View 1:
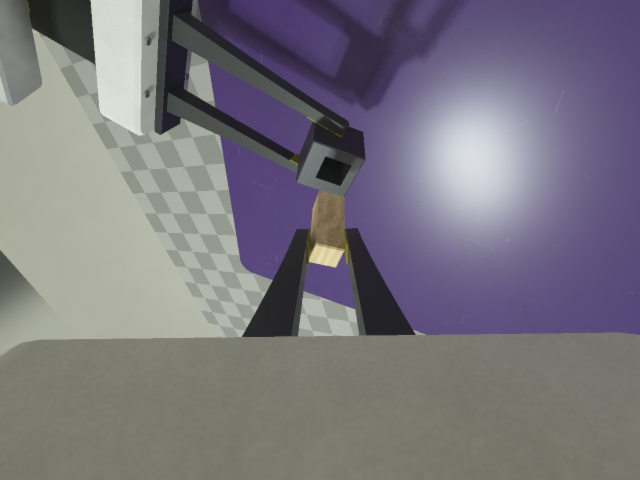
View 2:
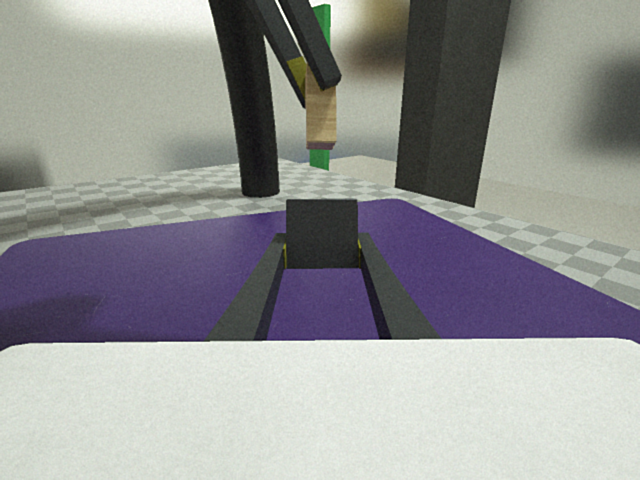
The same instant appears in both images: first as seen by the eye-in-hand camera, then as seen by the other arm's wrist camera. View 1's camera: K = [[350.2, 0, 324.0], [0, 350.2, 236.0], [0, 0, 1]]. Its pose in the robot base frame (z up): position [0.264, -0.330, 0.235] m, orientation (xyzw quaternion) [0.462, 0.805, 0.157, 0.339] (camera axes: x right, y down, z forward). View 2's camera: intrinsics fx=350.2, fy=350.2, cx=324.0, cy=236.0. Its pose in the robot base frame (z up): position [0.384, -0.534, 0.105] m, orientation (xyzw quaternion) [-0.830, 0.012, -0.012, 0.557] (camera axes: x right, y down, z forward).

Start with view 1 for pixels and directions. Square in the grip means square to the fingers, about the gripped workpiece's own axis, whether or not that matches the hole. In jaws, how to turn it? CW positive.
-17°
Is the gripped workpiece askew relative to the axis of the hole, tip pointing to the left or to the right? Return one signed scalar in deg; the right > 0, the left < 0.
0
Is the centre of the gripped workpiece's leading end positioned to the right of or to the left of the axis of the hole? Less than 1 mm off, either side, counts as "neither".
left
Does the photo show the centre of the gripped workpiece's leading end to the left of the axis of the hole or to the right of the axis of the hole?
left
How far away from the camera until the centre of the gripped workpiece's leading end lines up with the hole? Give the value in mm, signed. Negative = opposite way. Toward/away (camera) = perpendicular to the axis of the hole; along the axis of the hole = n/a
0.2
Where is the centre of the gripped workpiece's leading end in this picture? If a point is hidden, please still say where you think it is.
[328, 201]
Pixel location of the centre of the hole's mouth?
[333, 171]
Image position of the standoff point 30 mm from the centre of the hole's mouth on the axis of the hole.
[332, 203]
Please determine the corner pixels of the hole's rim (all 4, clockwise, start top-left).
[325, 156], [351, 165], [340, 186], [315, 177]
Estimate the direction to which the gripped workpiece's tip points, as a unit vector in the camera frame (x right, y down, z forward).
[0.03, -0.73, 0.69]
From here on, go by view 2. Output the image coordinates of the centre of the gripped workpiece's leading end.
[320, 146]
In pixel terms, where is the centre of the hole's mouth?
[319, 203]
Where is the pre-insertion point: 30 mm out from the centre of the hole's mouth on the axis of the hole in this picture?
[319, 145]
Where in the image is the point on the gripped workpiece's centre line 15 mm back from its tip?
[320, 117]
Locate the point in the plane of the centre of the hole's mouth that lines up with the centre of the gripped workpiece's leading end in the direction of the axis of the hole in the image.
[321, 202]
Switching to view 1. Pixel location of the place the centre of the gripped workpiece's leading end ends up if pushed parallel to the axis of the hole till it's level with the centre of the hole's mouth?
[329, 171]
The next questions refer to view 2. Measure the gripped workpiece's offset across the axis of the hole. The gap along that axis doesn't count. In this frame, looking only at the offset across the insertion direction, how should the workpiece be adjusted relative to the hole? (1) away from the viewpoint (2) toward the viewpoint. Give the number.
1
